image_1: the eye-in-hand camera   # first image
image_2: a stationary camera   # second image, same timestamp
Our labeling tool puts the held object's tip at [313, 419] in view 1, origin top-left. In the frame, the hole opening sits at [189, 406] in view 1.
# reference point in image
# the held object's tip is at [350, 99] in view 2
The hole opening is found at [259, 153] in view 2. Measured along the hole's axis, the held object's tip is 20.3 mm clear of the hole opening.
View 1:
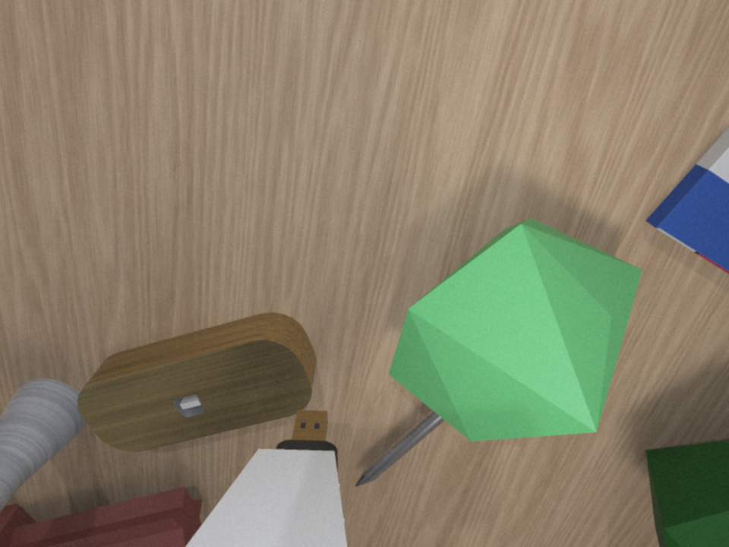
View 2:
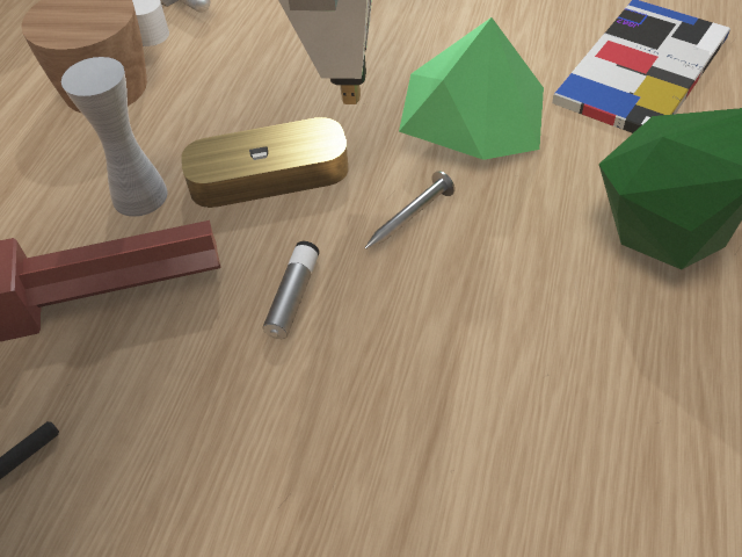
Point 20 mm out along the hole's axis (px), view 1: [166, 456]
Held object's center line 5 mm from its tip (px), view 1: [310, 434]
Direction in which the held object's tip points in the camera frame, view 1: [0.02, -0.48, 0.88]
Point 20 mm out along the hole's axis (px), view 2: [251, 118]
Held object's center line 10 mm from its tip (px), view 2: [348, 80]
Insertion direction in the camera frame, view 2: [0.04, 0.62, 0.79]
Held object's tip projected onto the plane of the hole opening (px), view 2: [353, 134]
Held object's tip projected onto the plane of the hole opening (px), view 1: [319, 371]
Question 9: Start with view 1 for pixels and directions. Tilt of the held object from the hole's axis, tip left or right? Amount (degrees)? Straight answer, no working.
0°
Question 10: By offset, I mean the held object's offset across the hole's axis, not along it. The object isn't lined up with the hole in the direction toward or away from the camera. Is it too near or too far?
Too near
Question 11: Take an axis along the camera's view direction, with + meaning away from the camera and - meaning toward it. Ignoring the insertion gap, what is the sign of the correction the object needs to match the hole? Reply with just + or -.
+
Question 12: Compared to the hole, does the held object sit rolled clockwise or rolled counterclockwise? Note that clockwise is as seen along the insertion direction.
Clockwise
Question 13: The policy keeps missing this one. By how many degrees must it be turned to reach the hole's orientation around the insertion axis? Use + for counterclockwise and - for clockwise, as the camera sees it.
18°
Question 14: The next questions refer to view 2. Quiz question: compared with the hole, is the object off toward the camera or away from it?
Away from it
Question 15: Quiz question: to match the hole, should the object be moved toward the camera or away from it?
Toward it
